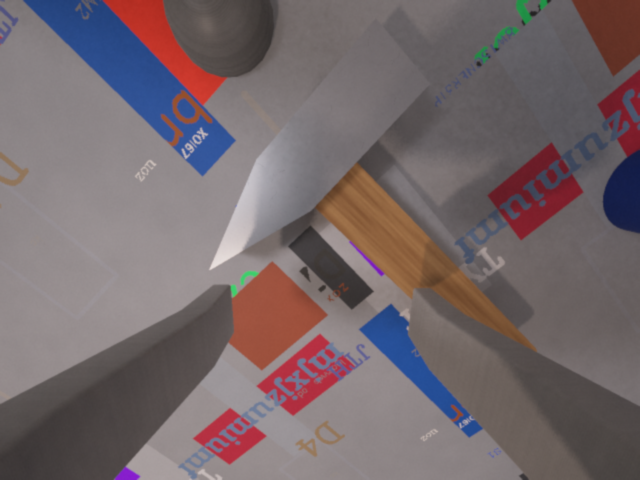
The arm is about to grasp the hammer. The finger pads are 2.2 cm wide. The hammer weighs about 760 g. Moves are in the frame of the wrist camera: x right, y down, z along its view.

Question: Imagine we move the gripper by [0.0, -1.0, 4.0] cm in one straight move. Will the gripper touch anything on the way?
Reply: Yes
